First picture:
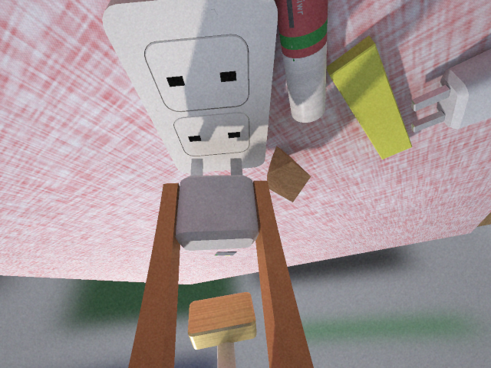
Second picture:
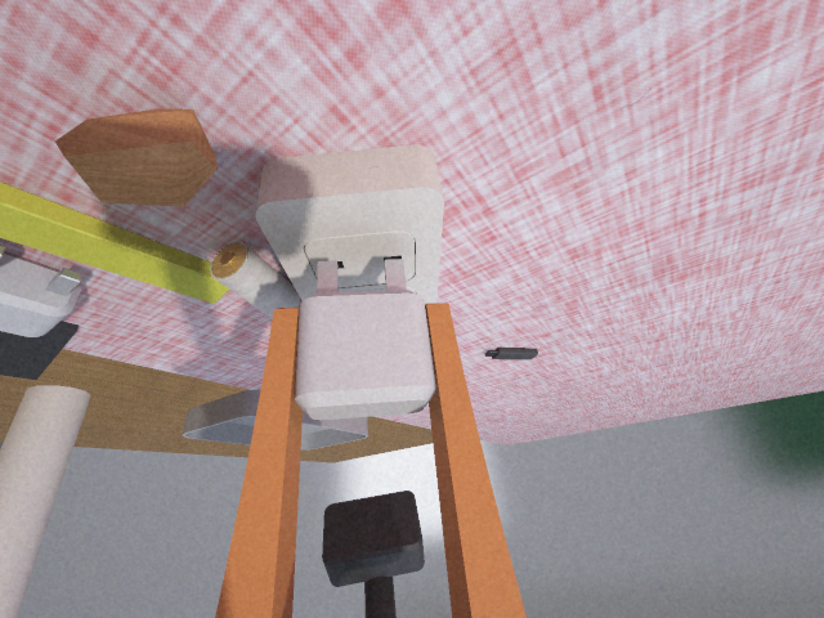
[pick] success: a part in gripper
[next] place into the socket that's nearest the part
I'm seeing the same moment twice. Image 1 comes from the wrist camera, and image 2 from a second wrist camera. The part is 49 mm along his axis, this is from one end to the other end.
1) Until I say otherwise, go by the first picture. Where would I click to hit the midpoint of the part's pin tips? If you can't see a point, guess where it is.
(216, 159)
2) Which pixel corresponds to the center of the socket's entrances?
(214, 136)
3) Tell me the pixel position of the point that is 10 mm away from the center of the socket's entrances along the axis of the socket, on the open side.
(214, 150)
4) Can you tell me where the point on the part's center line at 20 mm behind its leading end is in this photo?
(217, 189)
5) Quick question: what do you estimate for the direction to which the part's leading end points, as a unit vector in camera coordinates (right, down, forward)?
[-0.07, -0.85, 0.52]
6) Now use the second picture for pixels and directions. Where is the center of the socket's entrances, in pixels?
(363, 262)
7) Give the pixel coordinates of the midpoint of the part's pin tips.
(361, 262)
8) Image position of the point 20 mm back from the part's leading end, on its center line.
(363, 315)
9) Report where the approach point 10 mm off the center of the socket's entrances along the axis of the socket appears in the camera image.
(364, 285)
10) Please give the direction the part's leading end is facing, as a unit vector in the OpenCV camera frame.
[-0.09, -0.88, 0.48]
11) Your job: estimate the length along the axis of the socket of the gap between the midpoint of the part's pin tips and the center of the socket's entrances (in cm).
0.80
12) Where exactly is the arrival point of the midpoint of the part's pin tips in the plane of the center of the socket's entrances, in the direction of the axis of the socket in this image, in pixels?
(360, 244)
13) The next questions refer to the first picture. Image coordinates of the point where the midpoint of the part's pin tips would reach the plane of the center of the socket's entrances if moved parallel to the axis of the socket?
(216, 149)
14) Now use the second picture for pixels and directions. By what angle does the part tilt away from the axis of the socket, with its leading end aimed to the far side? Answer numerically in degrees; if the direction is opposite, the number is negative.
-1
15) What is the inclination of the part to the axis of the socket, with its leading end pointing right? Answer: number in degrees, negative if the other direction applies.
0
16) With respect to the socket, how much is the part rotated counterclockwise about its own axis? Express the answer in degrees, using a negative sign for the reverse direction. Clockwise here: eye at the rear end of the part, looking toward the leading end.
-7
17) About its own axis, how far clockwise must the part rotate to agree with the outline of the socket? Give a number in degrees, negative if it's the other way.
-7
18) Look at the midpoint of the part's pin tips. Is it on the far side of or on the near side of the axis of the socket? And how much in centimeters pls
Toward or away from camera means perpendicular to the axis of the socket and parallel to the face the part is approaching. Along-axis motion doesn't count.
1.06 cm to the near side
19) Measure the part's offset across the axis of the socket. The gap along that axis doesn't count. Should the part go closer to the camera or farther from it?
Farther
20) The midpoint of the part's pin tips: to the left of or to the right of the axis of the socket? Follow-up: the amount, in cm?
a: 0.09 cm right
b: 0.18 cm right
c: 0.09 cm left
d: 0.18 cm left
c
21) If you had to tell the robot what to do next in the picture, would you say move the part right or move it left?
I'd say move it right.
